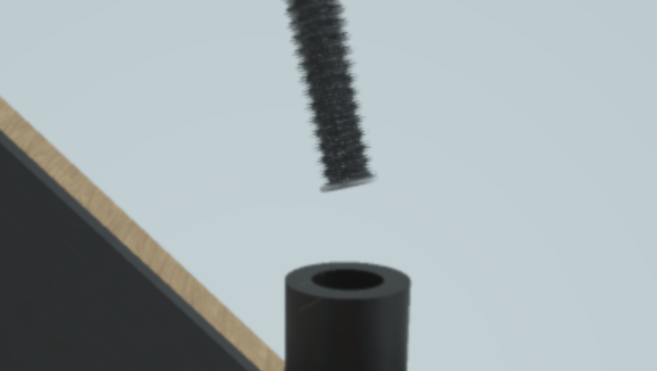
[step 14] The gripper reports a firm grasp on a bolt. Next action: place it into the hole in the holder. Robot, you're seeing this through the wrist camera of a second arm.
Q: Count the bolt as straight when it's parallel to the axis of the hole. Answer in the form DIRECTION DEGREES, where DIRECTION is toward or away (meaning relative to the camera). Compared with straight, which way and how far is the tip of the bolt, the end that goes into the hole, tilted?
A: toward 12
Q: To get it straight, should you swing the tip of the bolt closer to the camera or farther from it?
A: farther
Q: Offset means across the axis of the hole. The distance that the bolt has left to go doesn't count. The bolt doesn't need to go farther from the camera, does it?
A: Yes, it does.
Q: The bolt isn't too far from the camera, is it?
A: No, it isn't.
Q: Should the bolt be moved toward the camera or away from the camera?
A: away from the camera
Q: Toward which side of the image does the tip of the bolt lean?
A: Right
